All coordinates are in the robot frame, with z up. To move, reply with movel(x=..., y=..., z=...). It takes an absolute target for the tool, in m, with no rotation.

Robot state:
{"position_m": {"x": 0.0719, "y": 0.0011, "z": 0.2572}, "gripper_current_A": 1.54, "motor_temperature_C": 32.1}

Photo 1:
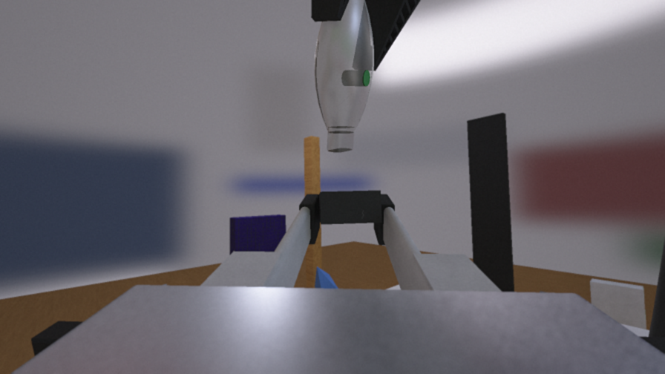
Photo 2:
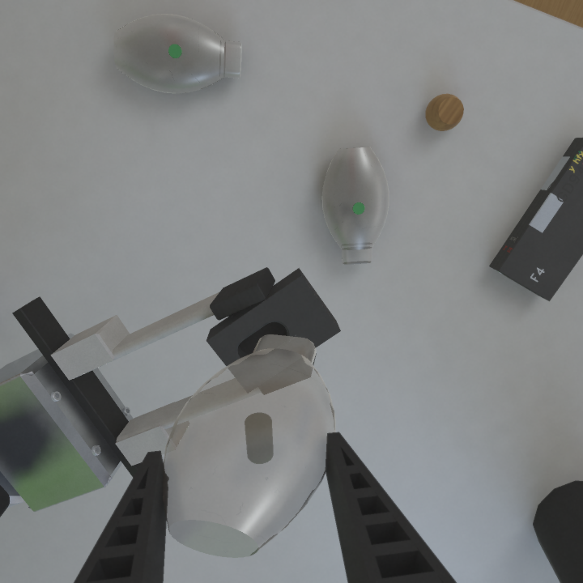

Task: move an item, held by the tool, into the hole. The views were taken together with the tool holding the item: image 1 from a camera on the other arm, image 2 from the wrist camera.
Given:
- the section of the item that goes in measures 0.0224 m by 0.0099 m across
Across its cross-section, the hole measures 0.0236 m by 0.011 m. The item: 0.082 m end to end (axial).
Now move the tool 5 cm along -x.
movel(x=0.0219, y=0.0011, z=0.2572)
